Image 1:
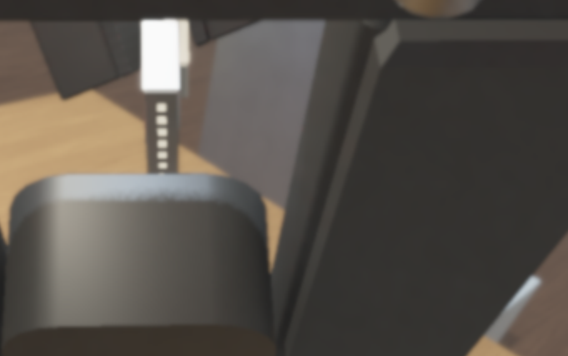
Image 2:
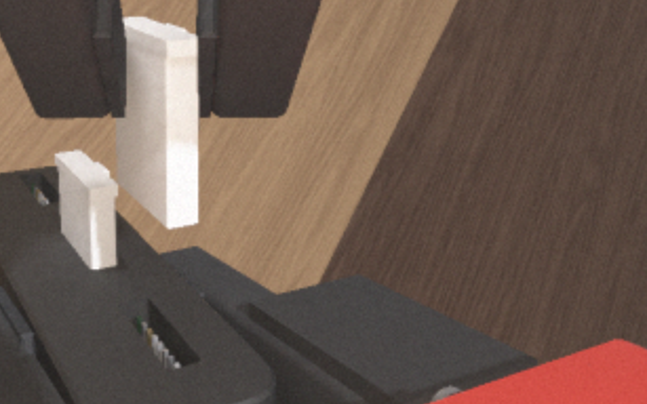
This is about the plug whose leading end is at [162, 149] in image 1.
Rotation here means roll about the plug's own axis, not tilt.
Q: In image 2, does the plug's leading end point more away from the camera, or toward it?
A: Away

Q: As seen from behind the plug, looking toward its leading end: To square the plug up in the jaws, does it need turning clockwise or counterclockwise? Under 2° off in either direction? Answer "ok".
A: Clockwise
